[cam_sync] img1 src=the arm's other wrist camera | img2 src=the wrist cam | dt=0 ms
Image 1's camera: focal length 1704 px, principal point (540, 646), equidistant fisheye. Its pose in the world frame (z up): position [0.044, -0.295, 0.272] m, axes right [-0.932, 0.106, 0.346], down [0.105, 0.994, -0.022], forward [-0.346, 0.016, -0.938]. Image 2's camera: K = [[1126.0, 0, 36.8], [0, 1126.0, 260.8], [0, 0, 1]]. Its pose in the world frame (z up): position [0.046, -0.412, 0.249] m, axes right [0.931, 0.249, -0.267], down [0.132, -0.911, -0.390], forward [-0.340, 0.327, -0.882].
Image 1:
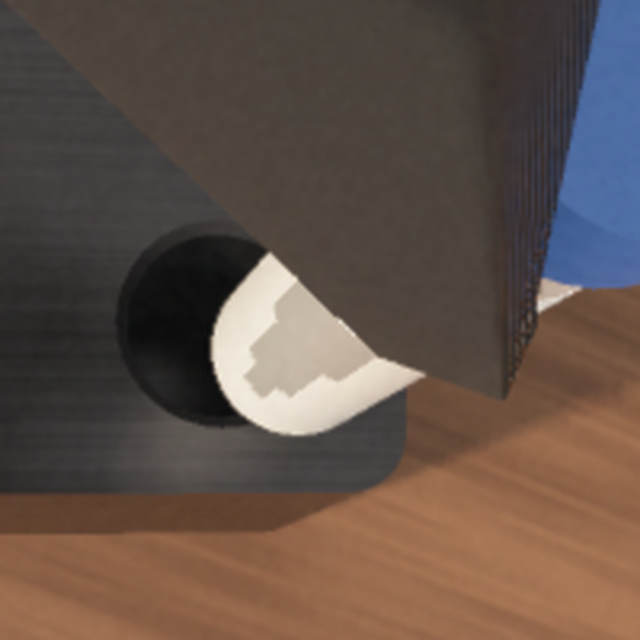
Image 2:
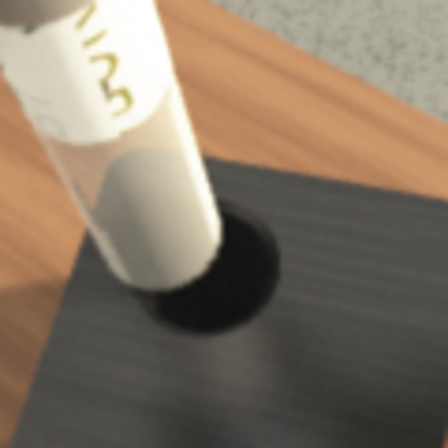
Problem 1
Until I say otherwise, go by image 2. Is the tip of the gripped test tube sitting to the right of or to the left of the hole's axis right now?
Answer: left

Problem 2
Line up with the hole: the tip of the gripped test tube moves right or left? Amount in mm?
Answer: right, 6 mm

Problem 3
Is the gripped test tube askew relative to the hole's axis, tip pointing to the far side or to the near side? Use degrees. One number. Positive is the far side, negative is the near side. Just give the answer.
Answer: -1

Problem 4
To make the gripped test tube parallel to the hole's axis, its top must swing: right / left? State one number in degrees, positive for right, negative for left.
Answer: 0

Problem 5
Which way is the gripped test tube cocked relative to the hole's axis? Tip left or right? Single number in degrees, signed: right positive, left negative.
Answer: 0

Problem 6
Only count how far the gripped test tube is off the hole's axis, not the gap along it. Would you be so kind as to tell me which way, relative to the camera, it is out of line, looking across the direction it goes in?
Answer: Away from the camera

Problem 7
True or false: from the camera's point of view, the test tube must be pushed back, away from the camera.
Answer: False

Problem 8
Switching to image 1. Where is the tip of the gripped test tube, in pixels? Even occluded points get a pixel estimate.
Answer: (294, 351)

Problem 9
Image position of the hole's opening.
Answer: (222, 322)

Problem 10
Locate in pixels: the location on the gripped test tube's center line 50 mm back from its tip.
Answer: (402, 264)

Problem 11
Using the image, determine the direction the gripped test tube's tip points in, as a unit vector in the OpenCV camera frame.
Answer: [-0.36, 0.02, 0.93]

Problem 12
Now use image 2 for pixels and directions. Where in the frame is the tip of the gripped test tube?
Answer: (161, 237)

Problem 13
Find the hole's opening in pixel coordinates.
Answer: (204, 266)

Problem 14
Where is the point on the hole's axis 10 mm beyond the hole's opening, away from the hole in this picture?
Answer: (196, 244)

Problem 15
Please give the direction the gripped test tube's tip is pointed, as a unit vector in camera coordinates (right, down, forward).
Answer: [0.27, 0.40, 0.88]

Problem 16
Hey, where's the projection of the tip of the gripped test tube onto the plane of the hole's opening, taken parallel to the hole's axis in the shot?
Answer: (161, 238)

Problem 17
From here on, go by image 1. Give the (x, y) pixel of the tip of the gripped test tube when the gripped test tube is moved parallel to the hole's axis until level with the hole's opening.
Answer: (294, 352)
